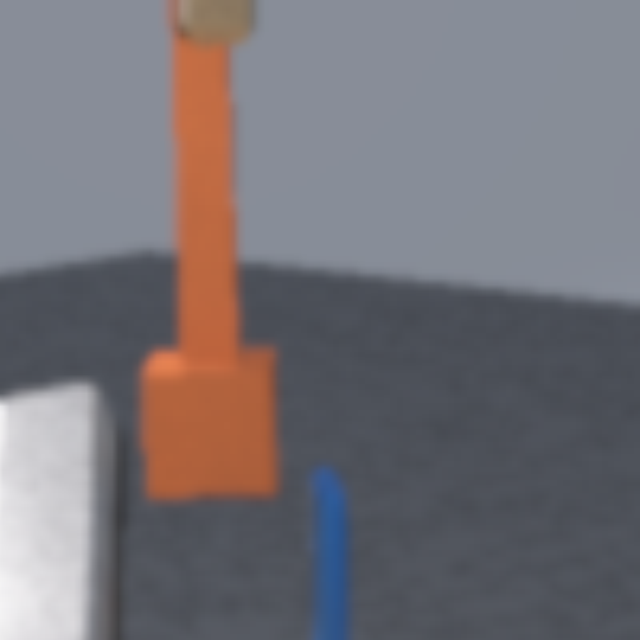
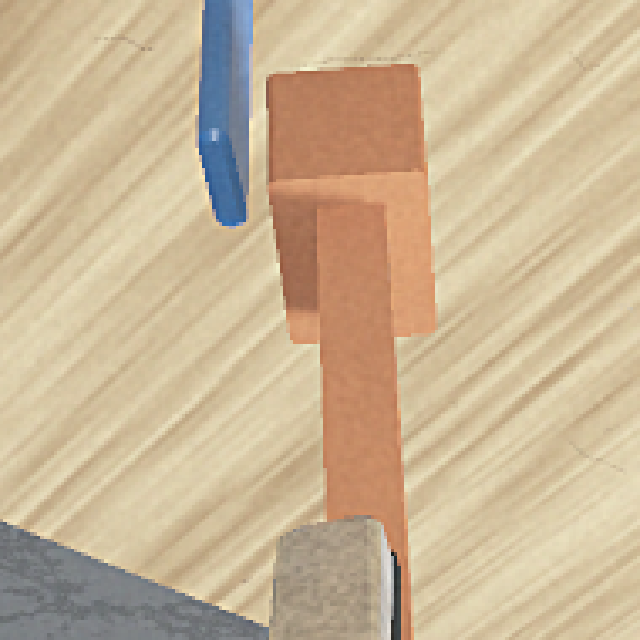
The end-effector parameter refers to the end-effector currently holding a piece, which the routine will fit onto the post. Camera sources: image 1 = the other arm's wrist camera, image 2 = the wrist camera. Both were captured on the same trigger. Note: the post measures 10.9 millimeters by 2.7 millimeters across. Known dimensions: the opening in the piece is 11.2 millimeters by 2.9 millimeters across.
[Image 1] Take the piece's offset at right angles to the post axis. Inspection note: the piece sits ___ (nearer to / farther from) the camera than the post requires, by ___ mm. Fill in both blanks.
Nearer to, 4 mm
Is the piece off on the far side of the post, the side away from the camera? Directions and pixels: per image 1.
No
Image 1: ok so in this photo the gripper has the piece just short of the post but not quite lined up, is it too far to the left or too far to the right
too far to the left
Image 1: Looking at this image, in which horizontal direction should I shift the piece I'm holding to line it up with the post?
To the right.
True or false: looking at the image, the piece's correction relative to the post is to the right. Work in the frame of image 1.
True
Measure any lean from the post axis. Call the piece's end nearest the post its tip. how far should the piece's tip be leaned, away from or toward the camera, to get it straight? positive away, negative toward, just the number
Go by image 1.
+5°
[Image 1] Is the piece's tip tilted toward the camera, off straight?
Yes.
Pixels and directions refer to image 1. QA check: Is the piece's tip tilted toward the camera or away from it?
The tip is tilted 5° toward the camera.
